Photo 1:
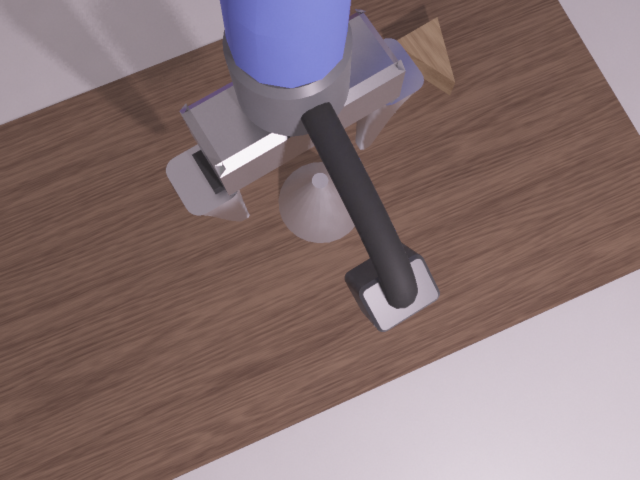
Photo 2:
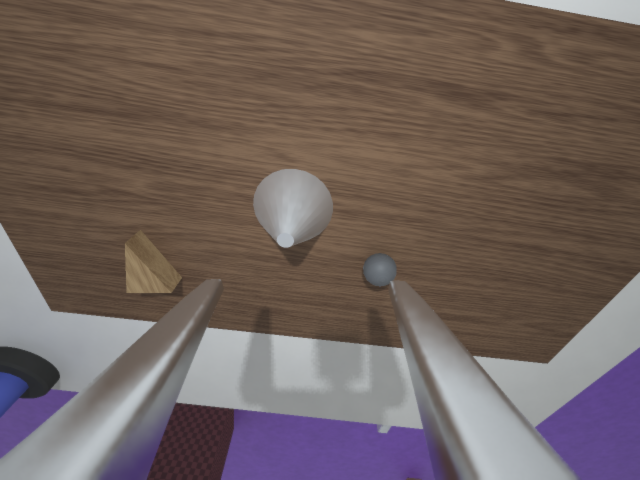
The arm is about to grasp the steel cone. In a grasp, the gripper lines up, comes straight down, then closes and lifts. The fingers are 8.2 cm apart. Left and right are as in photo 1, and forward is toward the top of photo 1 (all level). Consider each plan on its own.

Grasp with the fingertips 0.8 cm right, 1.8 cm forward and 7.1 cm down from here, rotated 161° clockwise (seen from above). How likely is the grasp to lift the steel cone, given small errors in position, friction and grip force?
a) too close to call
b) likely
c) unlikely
a

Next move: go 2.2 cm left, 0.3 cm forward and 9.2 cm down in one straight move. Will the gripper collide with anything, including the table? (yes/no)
yes

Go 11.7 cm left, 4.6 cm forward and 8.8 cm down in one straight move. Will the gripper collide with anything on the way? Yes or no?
No

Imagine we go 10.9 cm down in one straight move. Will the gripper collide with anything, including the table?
Yes.
